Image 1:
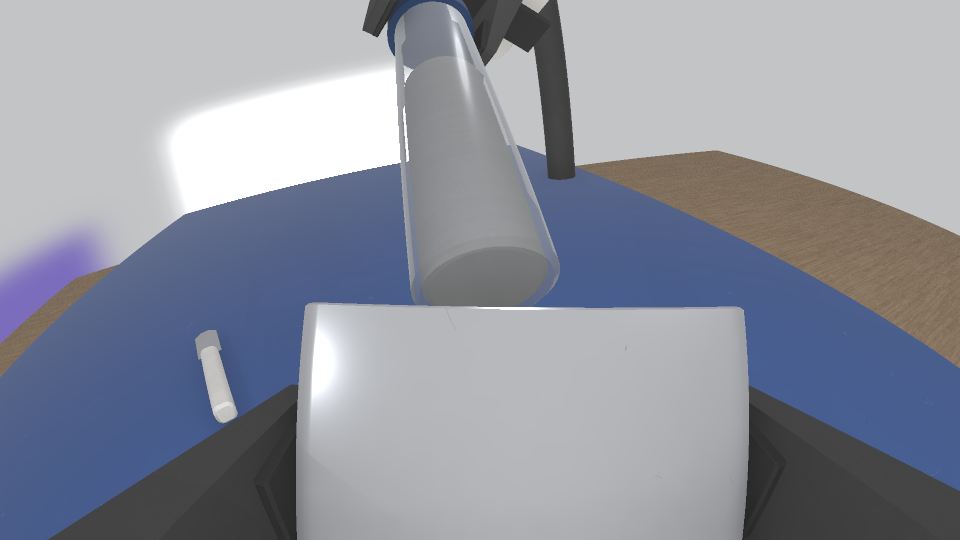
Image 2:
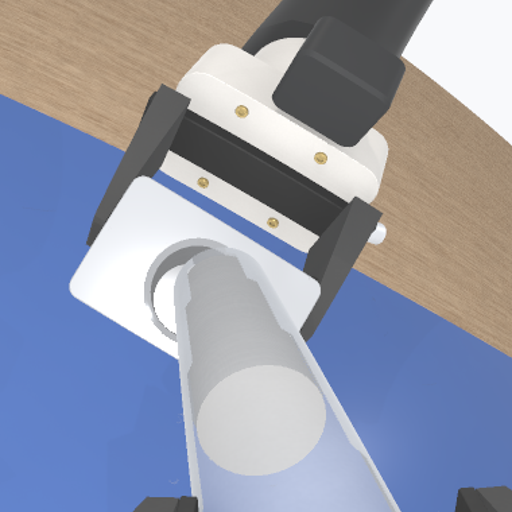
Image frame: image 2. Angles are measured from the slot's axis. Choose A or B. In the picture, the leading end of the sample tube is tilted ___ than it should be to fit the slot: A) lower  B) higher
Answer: B
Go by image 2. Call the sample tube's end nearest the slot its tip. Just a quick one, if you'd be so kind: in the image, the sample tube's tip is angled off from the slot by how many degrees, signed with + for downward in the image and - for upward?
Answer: -22°
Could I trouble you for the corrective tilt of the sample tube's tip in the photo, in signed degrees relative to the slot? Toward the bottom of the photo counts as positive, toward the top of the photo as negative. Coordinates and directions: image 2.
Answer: +22°
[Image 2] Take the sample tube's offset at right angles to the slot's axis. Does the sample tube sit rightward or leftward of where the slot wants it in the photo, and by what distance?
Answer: Rightward, 6.0 mm
